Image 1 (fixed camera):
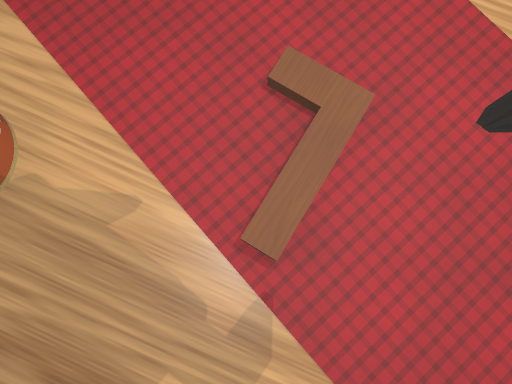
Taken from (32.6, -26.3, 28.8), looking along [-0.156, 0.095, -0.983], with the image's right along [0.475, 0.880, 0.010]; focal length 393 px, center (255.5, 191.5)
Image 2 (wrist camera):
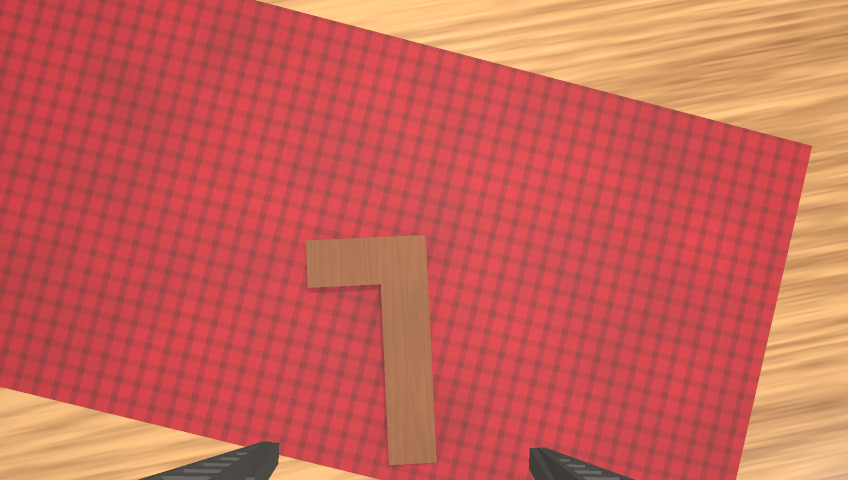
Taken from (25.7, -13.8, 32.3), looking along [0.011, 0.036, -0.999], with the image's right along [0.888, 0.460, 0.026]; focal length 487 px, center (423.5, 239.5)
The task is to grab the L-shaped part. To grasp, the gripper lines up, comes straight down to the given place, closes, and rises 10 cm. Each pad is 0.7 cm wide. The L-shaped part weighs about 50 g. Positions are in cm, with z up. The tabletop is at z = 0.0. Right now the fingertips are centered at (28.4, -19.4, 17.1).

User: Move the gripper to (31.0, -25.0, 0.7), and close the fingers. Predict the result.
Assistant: It's held firmly, and lifts cleanly.
